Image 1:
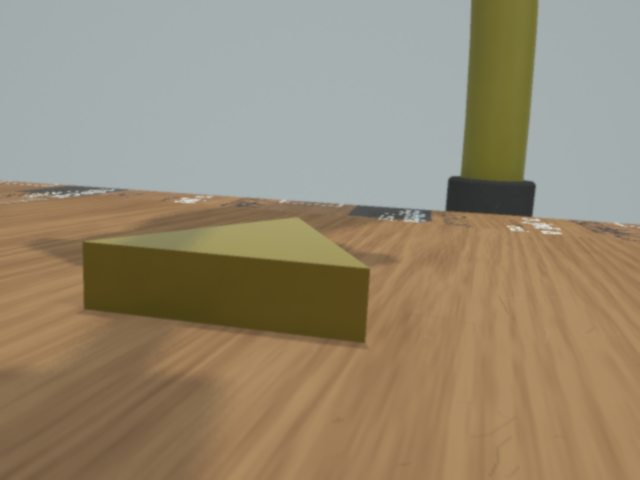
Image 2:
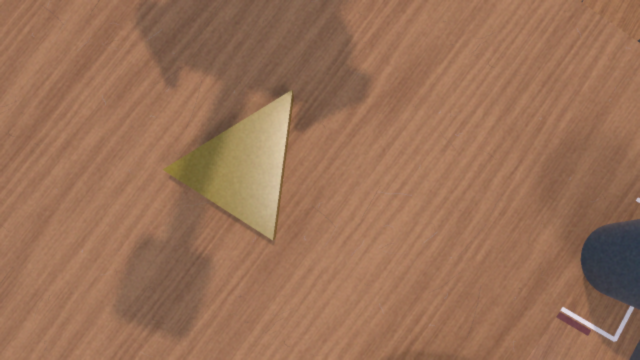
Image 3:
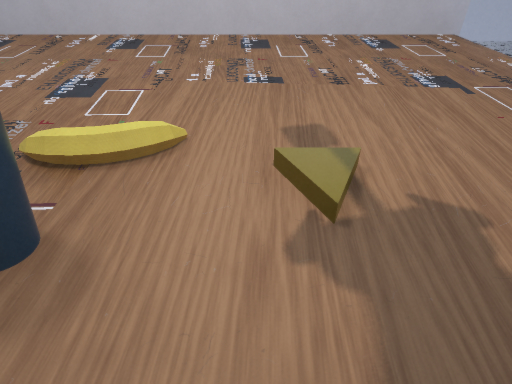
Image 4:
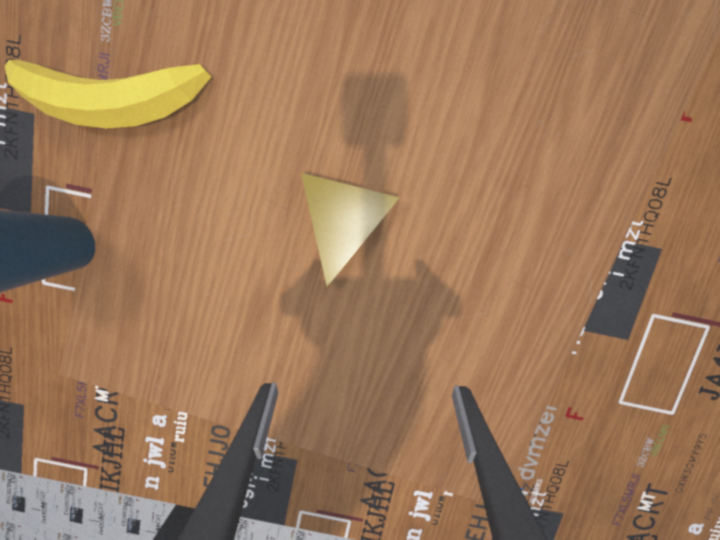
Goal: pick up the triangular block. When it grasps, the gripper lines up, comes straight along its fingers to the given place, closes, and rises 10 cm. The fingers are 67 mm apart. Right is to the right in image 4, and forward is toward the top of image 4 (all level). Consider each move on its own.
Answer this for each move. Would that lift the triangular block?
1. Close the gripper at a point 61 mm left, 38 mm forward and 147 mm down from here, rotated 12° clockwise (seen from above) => No
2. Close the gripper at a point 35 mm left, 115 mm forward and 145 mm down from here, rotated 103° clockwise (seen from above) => No
